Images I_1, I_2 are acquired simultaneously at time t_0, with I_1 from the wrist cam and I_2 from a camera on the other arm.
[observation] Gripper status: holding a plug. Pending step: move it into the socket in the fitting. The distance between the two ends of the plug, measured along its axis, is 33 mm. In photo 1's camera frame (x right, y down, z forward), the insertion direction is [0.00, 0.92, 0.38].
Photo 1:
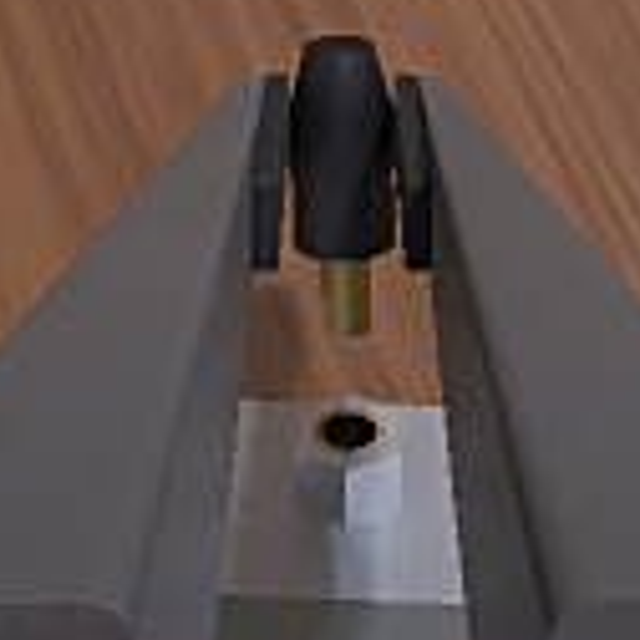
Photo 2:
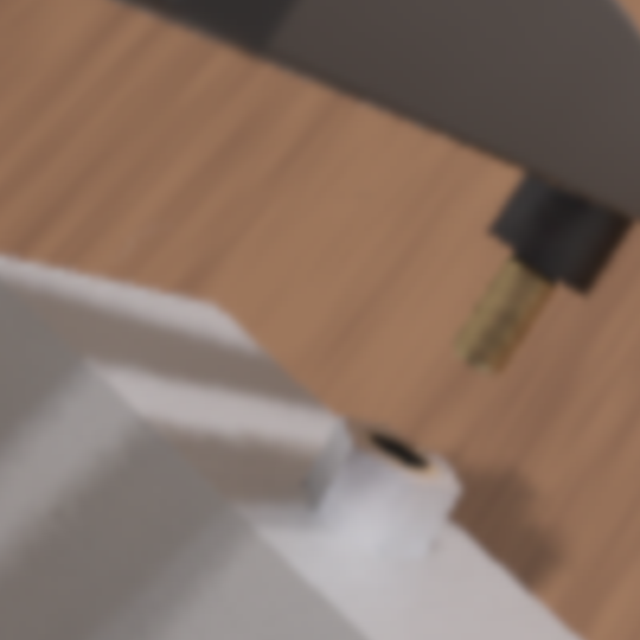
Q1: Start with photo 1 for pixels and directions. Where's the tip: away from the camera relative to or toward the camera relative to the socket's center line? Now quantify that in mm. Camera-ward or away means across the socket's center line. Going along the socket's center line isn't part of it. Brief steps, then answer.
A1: Photo 1: tip at (347, 335), socket at (349, 431)
Photo 2: tip at (472, 364), socket at (400, 453)
Let g be the gap along the axis, d the offset away from photo 1's camera, and s the offset to the right in photo 1
s ≈ -0.2 mm
In photo 1 it looks 10.1 mm out along the axis: 0.79 g + 0.61 d = 10.1
In photo 2 it looks 1.8 mm across the axis (right is positive): 0.57 d + 0.82 s = 1.8
Solving: g = 10.1 mm, d = 3.4 mm
Answer: away, 3.4 mm

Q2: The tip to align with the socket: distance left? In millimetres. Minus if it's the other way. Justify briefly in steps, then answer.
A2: Tip at (347, 335), socket at (349, 431)
Gap along the axis ≈ 10.1 mm
Pushed straight in, it lands at (347, 411)
Its miss has a component of 2.2 px left
Scale that way ≈ 9.02 px/mm
Offset = 2.2 / 9.02 = 0.2 mm
Answer: -0.2

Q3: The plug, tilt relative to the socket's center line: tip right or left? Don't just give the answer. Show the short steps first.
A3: Tip at (347, 335)
30 mm back along its center line: (339, 73)
If it were straight, that would be at (347, 88)
The difference has a component of 8.2 px left
At about 9.63 px/mm, that's 8.2 / 9.63 = 0.9 mm
Its tail end leans asin(0.9 / 30) = 2° that way, so its tip points right
Answer: right

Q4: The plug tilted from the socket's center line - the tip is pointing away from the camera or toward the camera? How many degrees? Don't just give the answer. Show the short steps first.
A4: Tip at (347, 335)
30 mm back along its center line: (339, 73)
If it were straight, that would be at (347, 88)
The difference has a component of 18.0 px away from the camera
At about 4.18 px/mm, that's 18.0 / 4.18 = 4.3 mm
Its tail end leans asin(4.3 / 30) = 8° that way, so its tip points toward the camera
Answer: toward, 8°

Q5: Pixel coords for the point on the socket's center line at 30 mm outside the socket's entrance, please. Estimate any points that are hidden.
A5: (349, 191)

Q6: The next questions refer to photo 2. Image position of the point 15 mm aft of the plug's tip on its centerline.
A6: (560, 227)

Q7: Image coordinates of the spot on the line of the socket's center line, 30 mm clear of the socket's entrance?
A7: (558, 171)

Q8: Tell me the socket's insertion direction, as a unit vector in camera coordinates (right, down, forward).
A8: [-0.50, 0.80, 0.33]

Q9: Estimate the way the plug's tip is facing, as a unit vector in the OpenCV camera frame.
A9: [-0.55, 0.81, 0.19]

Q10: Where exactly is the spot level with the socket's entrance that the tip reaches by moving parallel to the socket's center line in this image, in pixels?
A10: (421, 454)
